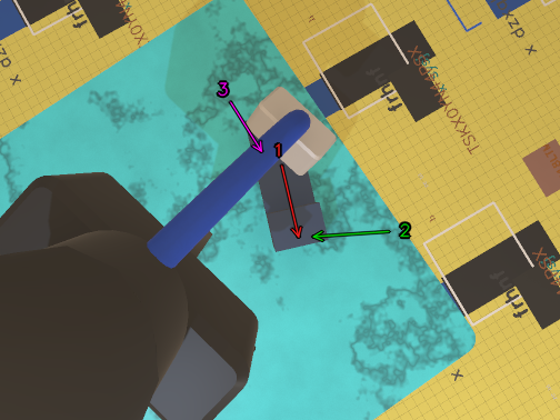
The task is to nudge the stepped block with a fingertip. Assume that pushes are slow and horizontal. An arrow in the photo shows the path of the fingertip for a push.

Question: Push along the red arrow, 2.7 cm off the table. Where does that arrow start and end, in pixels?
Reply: From [281, 165] to [298, 236]

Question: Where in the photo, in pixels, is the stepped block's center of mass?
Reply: [287, 193]

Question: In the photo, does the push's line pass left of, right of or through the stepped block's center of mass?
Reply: Through it

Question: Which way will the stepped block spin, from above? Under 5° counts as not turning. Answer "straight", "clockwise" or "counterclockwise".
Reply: straight
